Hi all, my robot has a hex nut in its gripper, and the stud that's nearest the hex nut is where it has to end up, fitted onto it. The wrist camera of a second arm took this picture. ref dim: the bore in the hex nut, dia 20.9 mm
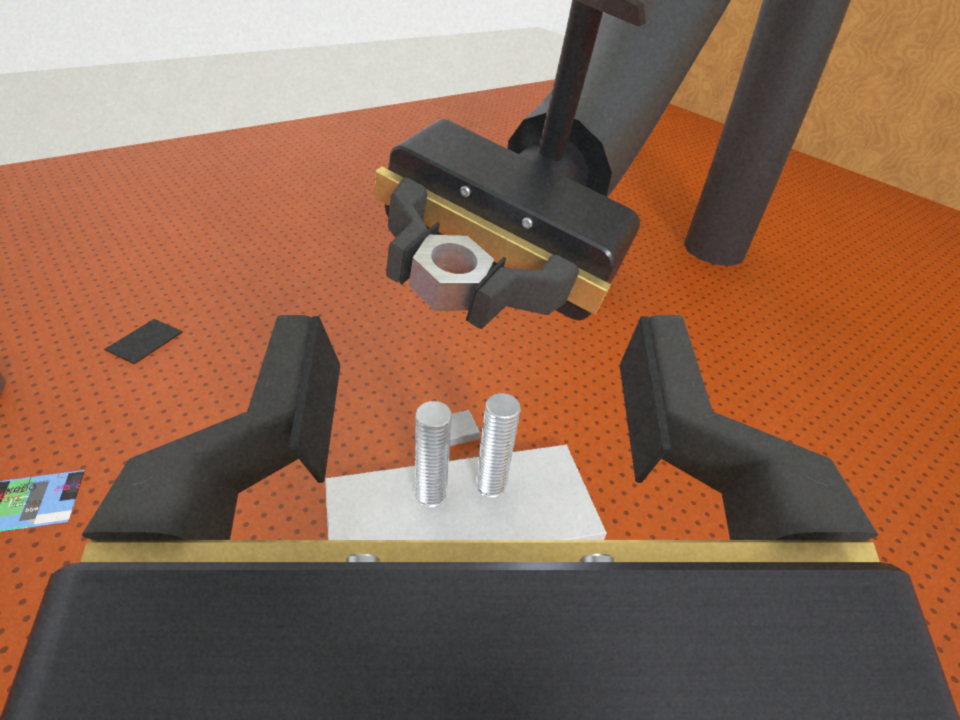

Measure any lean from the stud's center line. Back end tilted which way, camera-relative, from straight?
Toward the camera.
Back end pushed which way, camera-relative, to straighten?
Away from the camera.
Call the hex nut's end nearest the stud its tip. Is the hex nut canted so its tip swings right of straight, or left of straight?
Left
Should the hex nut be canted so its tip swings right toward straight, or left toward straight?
Right
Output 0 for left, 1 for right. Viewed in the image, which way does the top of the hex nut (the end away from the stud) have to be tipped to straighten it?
0
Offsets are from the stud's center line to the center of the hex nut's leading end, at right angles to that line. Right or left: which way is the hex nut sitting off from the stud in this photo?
right
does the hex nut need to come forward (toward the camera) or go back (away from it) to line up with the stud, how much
forward, 8 mm
